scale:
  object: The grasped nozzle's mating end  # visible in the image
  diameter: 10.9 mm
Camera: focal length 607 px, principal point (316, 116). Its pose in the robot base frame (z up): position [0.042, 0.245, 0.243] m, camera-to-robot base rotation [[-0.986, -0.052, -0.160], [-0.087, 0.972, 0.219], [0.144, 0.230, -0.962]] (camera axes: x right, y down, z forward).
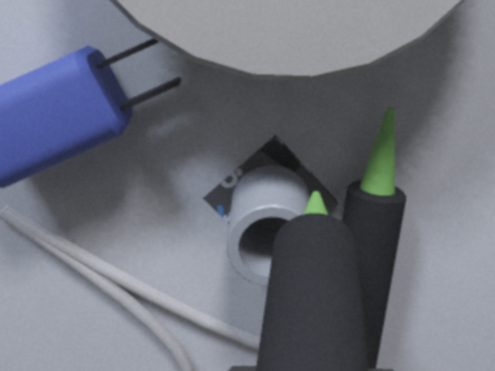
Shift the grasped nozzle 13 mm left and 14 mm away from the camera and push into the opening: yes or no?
No. Tilt the grasped nozzle's back end 5° right and 2° toward the camera, pivoting on its tip. Then make that move, and guide it straight in.
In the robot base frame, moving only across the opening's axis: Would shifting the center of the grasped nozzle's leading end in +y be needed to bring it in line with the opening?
yes
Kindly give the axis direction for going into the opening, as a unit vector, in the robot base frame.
[-0.06, -0.06, -1.00]
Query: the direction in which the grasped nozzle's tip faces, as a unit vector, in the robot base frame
[-0.14, -0.12, -0.98]
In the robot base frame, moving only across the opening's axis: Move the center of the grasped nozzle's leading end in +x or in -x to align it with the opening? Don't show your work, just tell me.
+x
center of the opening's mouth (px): (272, 247)
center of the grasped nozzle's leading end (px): (316, 195)
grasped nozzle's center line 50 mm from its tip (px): (313, 316)
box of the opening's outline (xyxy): [238, 216, 305, 276]
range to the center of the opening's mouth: 16.9 cm
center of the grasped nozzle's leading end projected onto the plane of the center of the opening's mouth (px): (315, 194)
